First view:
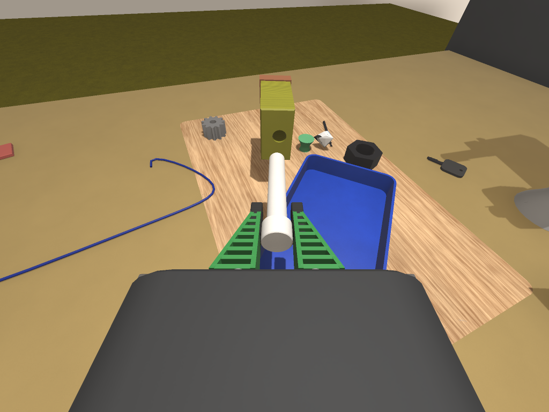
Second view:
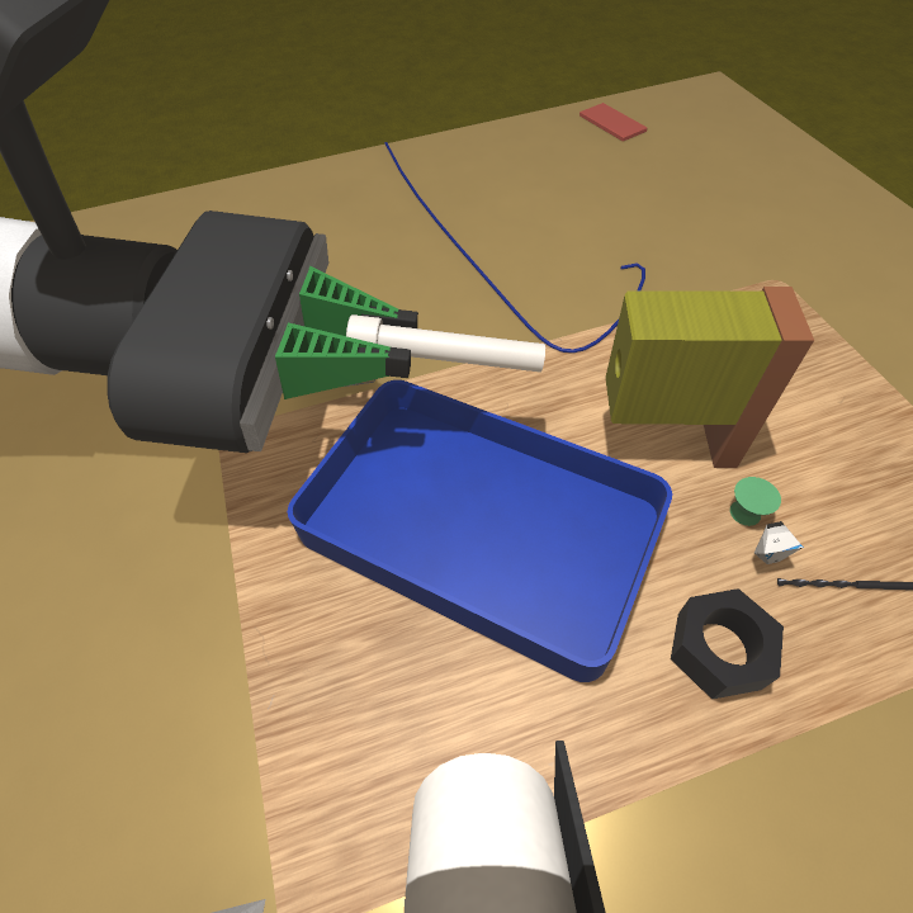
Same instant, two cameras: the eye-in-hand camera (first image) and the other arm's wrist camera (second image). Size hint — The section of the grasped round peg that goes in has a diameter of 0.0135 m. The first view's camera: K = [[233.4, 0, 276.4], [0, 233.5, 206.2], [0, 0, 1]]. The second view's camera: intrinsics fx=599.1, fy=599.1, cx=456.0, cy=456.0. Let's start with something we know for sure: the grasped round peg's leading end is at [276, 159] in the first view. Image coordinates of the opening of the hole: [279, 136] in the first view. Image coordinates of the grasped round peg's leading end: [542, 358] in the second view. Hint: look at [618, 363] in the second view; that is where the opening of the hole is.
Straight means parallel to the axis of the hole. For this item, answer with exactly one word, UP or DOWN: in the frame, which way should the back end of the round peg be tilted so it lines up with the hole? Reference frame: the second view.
DOWN

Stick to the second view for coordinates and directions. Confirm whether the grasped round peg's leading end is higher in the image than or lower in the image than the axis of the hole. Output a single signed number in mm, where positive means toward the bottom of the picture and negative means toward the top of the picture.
-2

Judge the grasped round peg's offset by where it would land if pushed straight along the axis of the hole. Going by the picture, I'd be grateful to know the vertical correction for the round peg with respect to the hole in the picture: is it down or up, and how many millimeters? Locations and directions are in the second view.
Down, 2 mm

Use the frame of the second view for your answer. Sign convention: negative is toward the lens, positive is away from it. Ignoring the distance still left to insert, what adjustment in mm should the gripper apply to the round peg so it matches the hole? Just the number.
-3

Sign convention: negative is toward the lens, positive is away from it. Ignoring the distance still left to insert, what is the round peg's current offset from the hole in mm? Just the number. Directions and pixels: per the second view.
3

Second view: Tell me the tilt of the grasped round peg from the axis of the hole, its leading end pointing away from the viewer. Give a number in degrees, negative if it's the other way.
+3

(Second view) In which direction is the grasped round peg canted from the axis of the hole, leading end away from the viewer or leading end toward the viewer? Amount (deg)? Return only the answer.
3° away
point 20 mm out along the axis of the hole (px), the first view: [280, 148]
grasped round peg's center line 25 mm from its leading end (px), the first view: [276, 175]
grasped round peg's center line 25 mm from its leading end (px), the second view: [491, 352]
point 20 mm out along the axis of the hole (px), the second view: [575, 363]
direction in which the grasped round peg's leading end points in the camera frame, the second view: [0.99, 0.12, 0.01]
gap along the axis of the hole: 35 mm
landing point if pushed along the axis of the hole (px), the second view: [617, 358]
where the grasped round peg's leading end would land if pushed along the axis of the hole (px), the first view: [275, 136]
